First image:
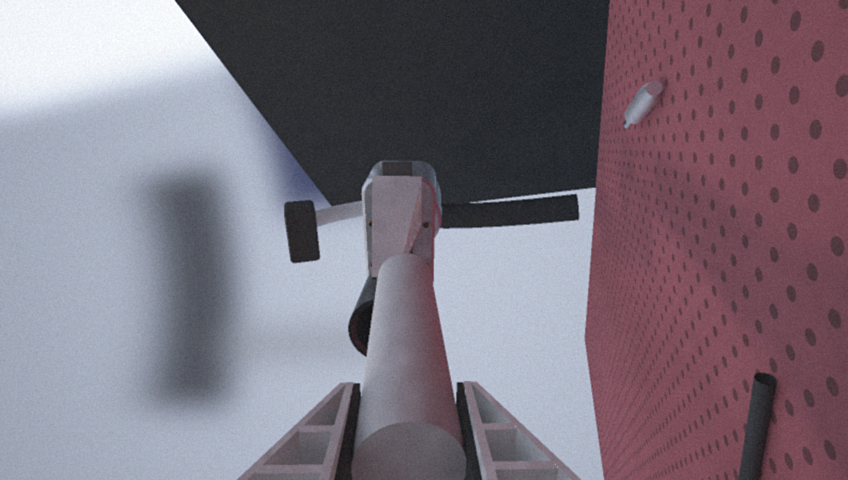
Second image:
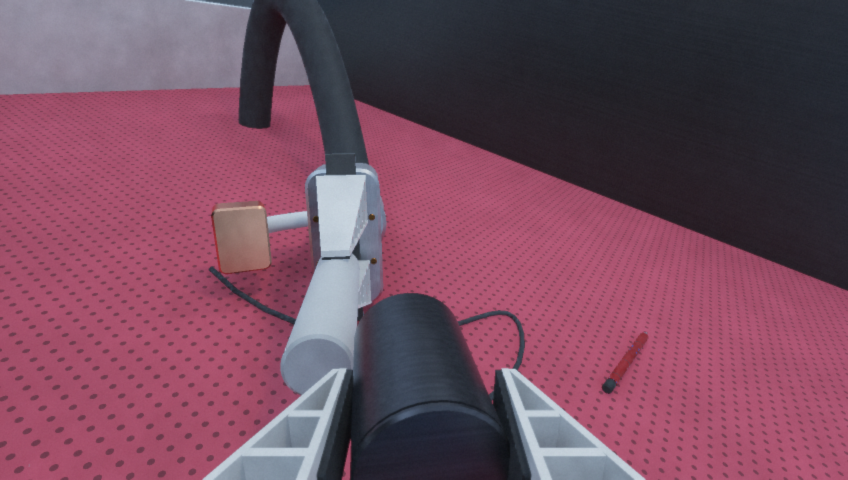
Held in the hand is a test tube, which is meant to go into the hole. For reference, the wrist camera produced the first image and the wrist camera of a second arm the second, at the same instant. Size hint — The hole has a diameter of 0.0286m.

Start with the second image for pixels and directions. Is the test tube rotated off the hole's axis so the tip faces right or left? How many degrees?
left, 0.7°

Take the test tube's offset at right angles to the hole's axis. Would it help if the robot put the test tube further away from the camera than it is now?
No

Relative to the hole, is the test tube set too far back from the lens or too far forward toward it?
Too far back from the lens, 12.6 mm.

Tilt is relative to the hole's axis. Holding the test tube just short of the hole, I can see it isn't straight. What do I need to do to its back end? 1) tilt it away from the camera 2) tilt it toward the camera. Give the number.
2

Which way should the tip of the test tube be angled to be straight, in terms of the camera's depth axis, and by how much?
Away from the camera, 4.6°
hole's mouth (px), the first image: [383, 330]
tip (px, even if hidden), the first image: [404, 277]
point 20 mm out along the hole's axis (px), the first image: [377, 352]
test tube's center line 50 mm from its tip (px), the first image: [406, 331]
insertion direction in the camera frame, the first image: [0.03, -0.28, 0.96]
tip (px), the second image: [317, 368]
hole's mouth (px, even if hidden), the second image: [407, 340]
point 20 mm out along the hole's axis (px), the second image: [402, 311]
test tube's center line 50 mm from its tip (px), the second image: [330, 309]
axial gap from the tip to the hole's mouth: 4.8 mm
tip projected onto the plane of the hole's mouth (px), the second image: [316, 377]
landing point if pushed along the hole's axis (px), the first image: [405, 274]
